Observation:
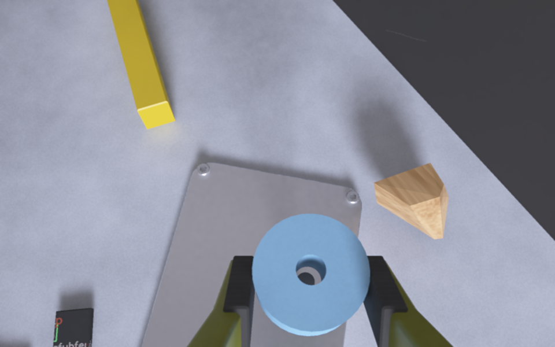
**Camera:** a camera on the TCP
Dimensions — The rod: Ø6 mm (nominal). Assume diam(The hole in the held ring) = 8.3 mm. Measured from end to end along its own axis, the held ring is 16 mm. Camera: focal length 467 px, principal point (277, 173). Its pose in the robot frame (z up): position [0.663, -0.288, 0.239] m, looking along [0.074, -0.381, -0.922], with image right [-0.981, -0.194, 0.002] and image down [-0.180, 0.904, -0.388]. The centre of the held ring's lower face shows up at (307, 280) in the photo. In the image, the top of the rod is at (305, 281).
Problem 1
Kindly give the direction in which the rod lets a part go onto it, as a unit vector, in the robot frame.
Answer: [0.00, 0.00, -1.00]
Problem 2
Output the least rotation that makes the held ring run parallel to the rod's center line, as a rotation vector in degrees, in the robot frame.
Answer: [0, 0, 0]
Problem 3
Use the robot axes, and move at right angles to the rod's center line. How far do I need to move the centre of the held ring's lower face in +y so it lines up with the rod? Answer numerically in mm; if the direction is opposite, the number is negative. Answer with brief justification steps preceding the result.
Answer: Move right ≈ -0.1 mm, along [-0.98, -0.19, 0.00]
Move down in the image ≈ -1.0 mm, along [-0.19, 0.98, 0.00]
y: -0.1 × -0.19 + -1.0 × 0.98 = -1.0 mm
=> -1.0
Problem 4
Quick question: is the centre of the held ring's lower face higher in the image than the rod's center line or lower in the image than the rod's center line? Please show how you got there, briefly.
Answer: Leading end at (307, 280), rod at (305, 281)
Gap along the axis ≈ 7.9 mm
Pushed straight on, it lands at (305, 284)
Its miss has a component of 3.2 px down in the image
Scale that way ≈ 3.18 px/mm
Offset = 3.2 / 3.18 = 1.0 mm
=> Lower
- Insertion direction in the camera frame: [0.00, 0.39, 0.92]
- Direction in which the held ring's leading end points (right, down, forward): [0.00, 0.39, 0.92]
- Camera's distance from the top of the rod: 15.3 cm
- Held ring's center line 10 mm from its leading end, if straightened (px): (309, 274)
